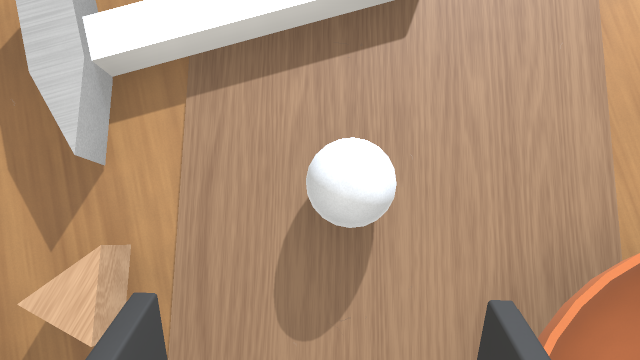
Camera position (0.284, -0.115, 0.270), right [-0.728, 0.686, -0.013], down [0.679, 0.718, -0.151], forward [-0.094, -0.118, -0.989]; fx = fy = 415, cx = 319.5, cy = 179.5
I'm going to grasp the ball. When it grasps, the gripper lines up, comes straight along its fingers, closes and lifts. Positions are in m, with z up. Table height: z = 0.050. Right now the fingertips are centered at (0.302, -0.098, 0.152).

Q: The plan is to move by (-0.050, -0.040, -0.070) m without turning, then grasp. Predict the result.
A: It's held firmly, and lifts cleanly.
